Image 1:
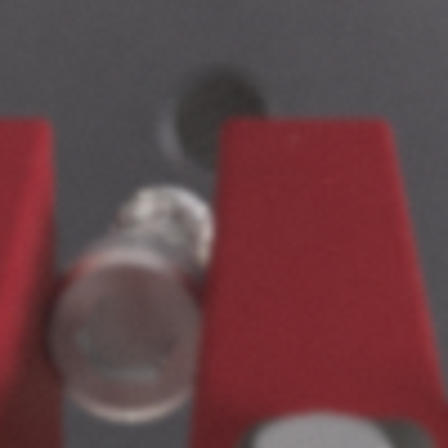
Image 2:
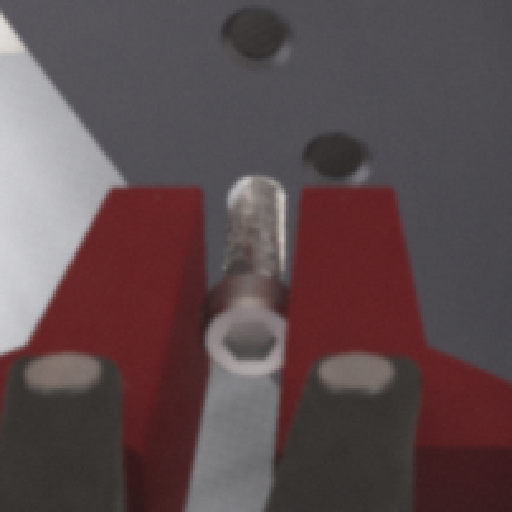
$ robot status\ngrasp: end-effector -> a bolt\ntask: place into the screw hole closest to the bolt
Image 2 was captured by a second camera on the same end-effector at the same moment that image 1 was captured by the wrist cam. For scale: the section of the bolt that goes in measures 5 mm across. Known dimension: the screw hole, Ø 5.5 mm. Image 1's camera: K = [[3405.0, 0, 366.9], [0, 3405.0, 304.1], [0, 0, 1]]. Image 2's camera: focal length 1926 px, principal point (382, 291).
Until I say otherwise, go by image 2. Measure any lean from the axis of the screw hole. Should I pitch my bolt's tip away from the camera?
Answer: No.

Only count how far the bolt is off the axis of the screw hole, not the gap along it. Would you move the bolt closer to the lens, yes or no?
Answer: No

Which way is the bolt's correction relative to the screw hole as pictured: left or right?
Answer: Left

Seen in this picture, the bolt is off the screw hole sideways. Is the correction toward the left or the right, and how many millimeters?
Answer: Toward the left, 1.4 mm
